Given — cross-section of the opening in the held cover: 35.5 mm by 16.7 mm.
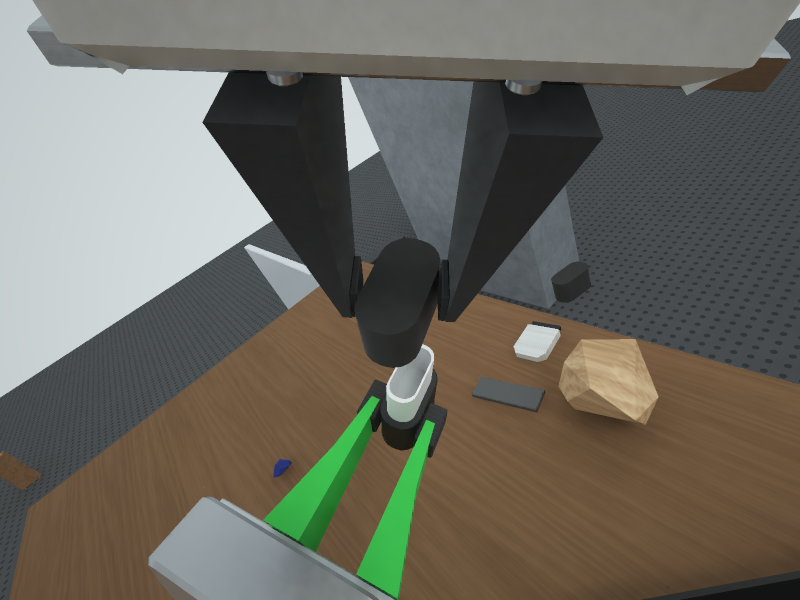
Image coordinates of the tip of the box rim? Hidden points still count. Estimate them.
[410, 371]
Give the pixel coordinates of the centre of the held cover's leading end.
[401, 320]
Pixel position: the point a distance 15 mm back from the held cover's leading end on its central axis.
[400, 297]
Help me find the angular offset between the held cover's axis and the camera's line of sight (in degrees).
32
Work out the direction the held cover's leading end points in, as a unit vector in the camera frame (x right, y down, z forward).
[0.04, 0.57, 0.82]
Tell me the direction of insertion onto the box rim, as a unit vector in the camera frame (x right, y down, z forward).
[-0.01, 0.65, 0.76]
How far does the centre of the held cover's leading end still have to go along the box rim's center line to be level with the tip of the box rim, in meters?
0.0484 m
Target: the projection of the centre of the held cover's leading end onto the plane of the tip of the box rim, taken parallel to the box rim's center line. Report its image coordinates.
[400, 383]
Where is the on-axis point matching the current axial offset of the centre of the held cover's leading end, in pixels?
[414, 307]
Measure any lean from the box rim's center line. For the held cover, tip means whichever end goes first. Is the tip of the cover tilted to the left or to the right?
The tip is tilted to the right.
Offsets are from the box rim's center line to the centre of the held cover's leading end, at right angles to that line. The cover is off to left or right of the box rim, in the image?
Left
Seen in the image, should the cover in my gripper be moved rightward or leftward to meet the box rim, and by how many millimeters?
Rightward, 4.6 mm
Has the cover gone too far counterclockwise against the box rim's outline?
Yes
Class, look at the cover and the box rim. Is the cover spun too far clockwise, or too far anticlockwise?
anticlockwise
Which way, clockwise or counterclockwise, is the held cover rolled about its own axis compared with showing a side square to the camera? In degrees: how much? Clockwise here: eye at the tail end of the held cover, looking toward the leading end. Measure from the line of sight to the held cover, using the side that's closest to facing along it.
24° clockwise
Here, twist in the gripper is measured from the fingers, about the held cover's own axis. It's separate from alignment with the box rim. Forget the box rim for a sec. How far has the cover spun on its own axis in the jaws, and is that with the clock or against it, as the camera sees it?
18 degrees with the clock
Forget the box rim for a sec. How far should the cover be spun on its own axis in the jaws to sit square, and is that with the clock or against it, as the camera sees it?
18 degrees against the clock
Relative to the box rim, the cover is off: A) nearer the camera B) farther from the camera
A
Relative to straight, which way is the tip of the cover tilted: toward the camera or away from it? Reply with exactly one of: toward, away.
away
